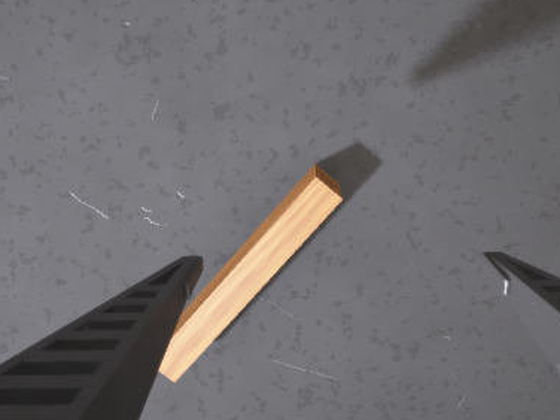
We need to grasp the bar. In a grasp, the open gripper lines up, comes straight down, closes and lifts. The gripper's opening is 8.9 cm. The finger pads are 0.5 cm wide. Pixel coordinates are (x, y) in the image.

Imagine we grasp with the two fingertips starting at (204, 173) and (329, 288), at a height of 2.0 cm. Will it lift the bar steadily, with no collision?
Yes
